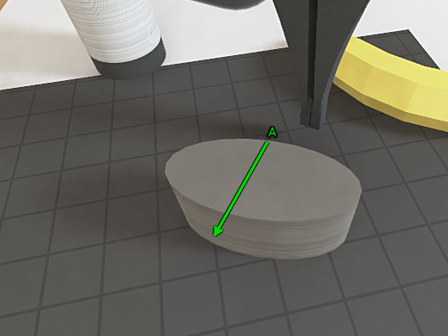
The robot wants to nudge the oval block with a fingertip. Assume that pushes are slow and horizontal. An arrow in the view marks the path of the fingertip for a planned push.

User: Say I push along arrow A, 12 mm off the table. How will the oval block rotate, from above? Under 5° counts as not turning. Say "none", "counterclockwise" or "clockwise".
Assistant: counterclockwise
